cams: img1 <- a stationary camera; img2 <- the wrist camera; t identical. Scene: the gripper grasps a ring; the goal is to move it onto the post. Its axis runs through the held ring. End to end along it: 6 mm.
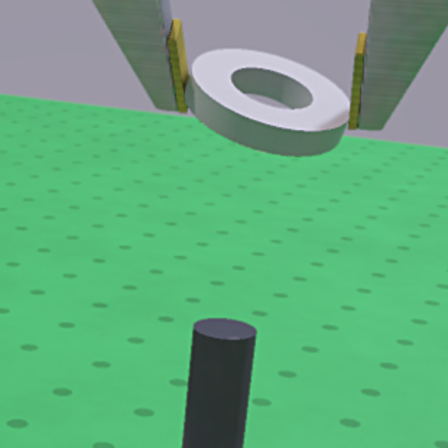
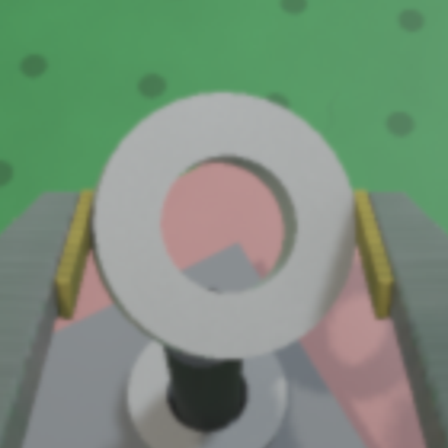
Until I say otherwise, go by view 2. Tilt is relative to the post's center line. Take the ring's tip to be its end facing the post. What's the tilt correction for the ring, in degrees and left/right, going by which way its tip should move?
13° right
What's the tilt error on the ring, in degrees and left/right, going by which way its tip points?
13° left
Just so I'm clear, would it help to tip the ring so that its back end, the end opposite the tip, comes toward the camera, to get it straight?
No
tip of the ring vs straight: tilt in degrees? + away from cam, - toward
+17°
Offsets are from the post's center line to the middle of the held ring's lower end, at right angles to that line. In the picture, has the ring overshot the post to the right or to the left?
It has overshot to the right.
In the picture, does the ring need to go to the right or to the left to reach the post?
It needs to go to the left.
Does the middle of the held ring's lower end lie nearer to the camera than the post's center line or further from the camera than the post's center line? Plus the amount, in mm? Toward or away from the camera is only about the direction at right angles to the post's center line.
1.6 mm nearer
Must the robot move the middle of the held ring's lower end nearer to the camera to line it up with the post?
No
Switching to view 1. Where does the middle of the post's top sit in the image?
[224, 328]
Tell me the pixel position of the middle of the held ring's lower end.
[262, 114]
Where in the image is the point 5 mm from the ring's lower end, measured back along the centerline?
[270, 91]
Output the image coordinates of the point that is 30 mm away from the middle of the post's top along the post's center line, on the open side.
[240, 186]
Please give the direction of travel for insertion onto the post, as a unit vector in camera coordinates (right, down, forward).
[-0.05, 0.93, 0.35]
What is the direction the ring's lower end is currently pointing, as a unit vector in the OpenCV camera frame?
[-0.20, 0.75, 0.63]
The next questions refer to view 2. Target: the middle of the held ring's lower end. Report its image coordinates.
[218, 229]
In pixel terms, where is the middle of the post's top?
[201, 326]
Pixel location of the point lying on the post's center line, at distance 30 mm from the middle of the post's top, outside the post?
[196, 260]
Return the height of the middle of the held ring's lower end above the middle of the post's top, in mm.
44.5
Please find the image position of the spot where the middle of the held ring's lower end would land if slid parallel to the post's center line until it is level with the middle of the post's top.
[221, 335]
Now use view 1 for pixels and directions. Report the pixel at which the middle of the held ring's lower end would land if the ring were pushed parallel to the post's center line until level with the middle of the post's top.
[238, 332]
